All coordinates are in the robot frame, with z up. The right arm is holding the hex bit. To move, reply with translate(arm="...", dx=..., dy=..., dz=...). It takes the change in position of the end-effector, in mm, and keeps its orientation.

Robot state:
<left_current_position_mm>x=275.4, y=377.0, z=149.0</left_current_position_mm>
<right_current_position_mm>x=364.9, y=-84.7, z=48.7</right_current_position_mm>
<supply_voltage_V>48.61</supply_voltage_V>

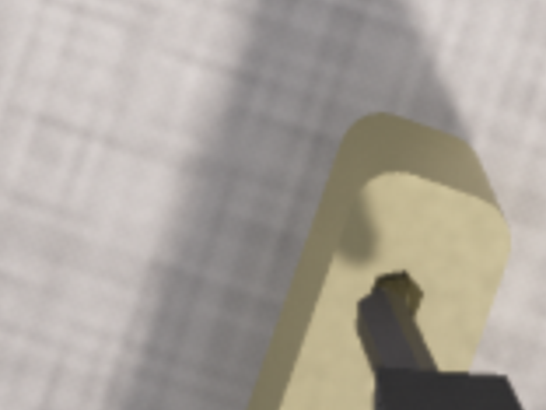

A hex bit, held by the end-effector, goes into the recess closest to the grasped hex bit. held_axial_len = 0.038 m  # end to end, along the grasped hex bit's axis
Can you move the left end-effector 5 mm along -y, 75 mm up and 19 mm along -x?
translate(arm="left", dx=-19.0, dy=-5.0, dz=75.0)
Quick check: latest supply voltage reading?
48.61 V
